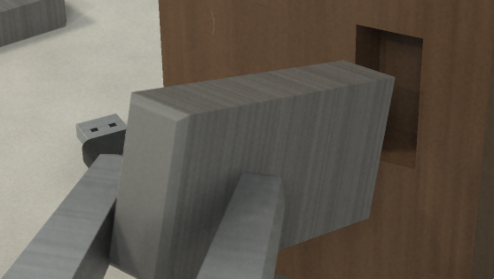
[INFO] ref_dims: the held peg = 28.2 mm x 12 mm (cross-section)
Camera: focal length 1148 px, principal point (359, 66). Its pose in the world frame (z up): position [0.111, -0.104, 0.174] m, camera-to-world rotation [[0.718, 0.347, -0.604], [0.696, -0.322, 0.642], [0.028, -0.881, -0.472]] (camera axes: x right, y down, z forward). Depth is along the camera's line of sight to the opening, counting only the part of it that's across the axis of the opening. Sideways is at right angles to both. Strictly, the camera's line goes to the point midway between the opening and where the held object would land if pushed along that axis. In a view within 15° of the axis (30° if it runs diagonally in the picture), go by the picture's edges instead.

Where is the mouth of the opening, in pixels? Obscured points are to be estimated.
(386, 98)
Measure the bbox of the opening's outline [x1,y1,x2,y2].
[352, 24, 423, 169]
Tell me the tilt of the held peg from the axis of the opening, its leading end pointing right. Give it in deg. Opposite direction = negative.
20
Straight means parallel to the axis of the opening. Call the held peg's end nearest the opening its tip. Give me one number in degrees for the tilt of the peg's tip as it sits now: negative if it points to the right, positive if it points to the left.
-20°
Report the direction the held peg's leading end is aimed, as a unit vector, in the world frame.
[-0.13, 0.95, -0.29]
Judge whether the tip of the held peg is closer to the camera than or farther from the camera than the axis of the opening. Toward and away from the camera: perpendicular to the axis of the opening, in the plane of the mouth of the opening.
farther
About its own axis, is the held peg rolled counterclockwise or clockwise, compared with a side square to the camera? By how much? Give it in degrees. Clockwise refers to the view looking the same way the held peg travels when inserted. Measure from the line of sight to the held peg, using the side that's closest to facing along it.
clockwise, 29 deg
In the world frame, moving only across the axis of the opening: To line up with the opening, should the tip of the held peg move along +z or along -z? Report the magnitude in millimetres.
+z, 1.1 mm
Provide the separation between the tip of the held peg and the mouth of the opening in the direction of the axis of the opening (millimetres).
14.8 mm
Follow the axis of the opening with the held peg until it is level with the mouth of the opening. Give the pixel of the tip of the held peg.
(388, 103)
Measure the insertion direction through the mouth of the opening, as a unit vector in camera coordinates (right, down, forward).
[0.39, -0.42, 0.82]
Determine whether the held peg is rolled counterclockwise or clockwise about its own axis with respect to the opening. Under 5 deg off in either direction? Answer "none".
none
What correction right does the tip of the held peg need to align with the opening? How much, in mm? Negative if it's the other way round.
-1.0
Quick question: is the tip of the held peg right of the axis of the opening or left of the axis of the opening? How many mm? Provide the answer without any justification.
right, 1.0 mm
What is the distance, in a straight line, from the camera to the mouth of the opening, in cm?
23.3 cm
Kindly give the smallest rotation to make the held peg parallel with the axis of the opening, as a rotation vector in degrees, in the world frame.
[16, 6, 13]
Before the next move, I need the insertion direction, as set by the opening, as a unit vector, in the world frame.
[-0.36, 0.93, 0.00]
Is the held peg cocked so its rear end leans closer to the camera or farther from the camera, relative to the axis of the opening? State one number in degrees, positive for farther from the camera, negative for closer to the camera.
-8
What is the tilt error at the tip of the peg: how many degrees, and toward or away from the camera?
8° away from the camera
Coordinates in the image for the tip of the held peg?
(359, 138)
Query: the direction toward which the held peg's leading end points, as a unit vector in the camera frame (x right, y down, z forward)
[0.56, -0.09, 0.83]
